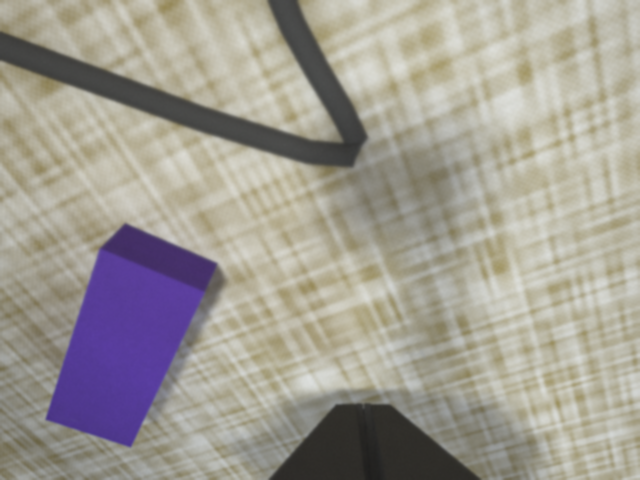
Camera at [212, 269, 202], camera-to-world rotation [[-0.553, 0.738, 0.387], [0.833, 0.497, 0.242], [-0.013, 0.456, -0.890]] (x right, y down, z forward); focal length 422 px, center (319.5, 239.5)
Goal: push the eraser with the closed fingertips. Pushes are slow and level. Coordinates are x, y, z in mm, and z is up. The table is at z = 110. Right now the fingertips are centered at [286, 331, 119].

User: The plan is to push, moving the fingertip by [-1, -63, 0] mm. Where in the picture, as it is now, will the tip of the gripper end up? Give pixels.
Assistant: [154, 304]

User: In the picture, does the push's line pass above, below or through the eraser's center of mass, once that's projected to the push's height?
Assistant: Above it

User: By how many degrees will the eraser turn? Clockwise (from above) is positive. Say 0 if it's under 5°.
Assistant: -30

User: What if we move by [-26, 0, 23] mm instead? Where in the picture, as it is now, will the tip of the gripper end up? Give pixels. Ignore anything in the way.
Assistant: [446, 427]

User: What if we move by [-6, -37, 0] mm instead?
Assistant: [256, 337]
